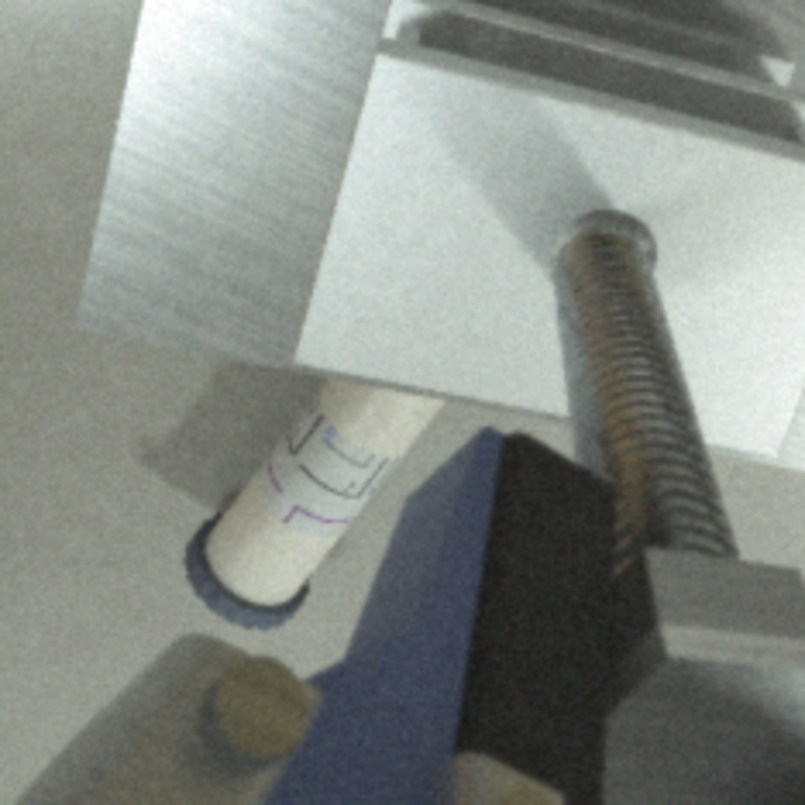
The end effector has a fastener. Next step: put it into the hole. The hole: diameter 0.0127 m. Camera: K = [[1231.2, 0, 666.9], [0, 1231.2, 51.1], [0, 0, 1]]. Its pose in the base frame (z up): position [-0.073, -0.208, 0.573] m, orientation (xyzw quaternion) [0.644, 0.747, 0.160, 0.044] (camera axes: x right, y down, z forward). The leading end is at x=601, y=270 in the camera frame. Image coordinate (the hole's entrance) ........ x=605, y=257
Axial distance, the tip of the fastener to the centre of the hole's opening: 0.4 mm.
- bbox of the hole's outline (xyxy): [552, 209, 657, 304]
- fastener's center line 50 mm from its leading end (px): x=655, y=524
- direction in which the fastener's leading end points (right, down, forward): [-0.14, -0.24, 0.96]
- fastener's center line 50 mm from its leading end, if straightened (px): x=656, y=552
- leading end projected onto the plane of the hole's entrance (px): x=600, y=268
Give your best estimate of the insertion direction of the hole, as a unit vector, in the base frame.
[0.00, 0.00, -1.00]
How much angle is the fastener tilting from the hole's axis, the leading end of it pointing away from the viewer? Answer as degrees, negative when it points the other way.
3
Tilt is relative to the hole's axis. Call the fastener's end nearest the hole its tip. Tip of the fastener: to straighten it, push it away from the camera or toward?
Toward
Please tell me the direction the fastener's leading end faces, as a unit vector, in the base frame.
[0.05, 0.01, -1.00]
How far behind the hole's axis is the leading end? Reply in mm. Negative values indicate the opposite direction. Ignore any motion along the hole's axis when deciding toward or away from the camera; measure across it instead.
1.3
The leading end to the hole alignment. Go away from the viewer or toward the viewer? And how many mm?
toward, 1.3 mm
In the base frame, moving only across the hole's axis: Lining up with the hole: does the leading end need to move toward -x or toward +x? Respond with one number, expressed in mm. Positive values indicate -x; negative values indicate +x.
1.5
